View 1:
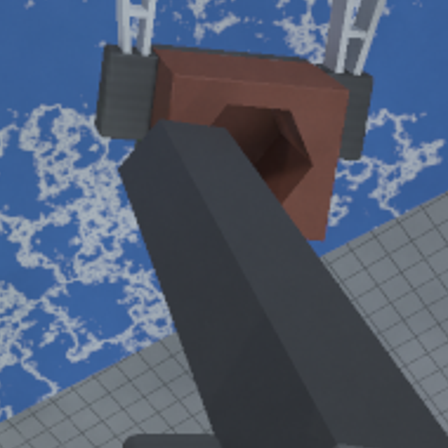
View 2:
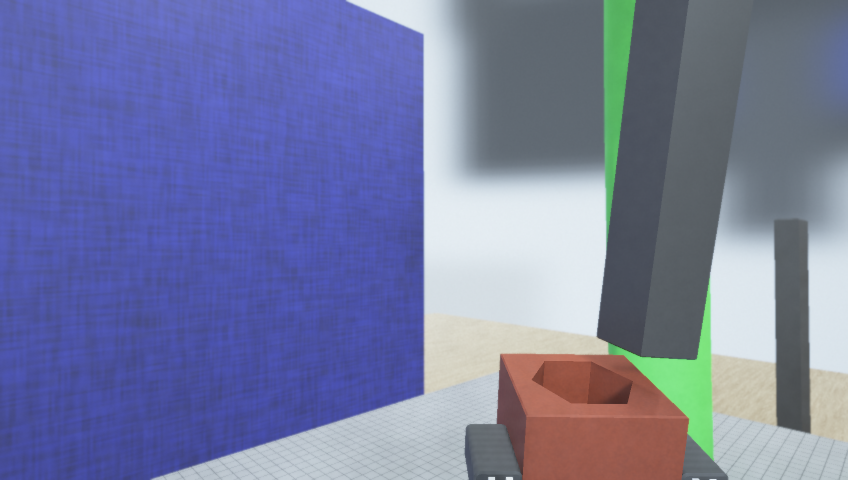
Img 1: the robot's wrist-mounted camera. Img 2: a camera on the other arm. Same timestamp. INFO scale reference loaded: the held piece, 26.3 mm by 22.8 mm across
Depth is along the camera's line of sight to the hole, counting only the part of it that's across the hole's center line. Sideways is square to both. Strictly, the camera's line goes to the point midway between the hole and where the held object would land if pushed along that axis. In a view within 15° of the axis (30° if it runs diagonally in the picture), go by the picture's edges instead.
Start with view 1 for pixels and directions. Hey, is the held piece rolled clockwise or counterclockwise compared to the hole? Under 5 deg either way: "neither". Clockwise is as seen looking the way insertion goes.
neither
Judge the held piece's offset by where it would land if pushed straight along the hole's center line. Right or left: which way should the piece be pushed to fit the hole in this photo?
It should be pushed to the right.
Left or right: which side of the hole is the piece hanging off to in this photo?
left
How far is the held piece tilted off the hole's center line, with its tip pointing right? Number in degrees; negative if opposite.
2
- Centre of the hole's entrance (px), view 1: (250, 159)
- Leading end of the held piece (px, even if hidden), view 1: (182, 176)
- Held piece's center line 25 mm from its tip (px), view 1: (207, 226)
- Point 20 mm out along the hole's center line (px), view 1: (279, 194)
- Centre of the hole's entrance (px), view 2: (582, 380)
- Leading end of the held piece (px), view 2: (646, 341)
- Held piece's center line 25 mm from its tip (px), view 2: (659, 246)
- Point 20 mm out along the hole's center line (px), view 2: (588, 306)
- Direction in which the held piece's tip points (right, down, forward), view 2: [-0.05, 0.98, 0.17]
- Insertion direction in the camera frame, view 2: [-0.02, 0.98, 0.18]
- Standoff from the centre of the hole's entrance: 10 mm
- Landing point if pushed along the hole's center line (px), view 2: (642, 378)
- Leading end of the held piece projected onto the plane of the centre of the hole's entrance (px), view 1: (171, 159)
